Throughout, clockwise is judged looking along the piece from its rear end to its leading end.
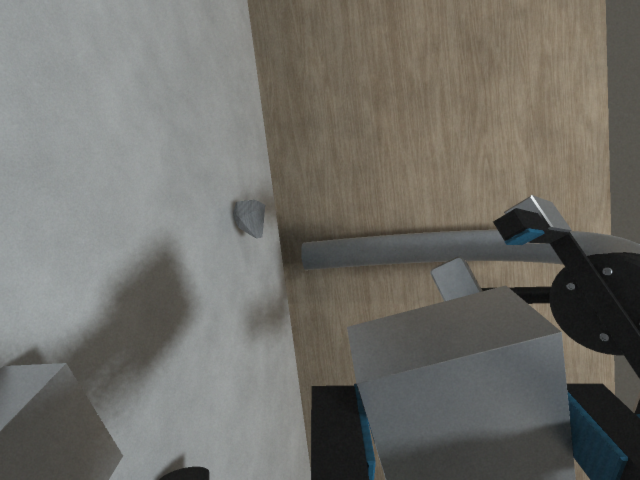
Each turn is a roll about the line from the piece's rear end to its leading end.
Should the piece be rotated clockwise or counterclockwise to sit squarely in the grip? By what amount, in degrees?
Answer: 17° clockwise
